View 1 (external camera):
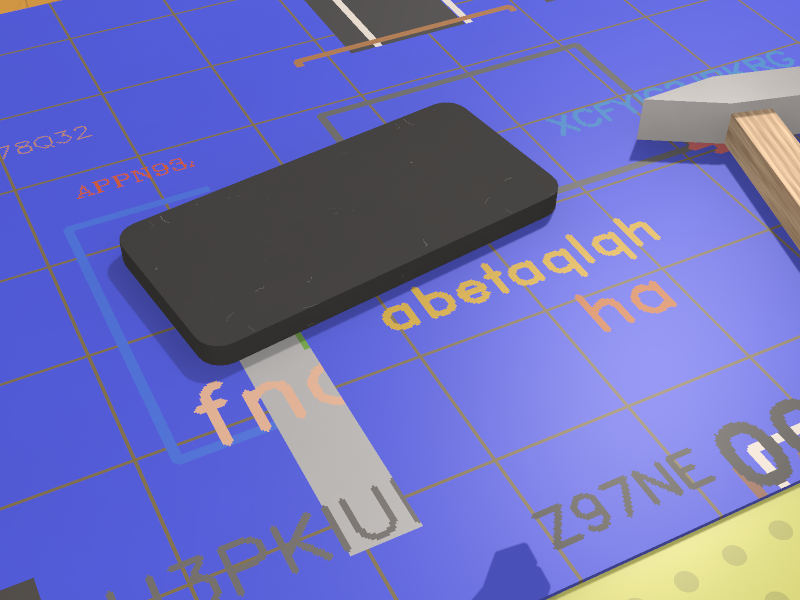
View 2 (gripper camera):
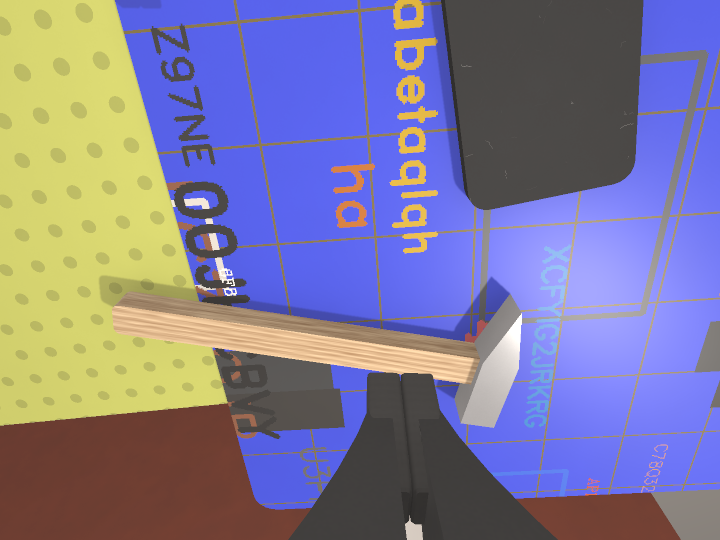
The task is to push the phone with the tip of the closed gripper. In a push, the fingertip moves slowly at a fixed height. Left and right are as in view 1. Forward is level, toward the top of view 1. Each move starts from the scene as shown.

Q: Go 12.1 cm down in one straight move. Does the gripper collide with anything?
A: No

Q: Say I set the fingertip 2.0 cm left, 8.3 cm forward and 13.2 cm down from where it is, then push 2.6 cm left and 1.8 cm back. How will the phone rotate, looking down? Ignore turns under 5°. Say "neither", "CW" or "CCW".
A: neither

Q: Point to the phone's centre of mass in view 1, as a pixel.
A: (345, 219)
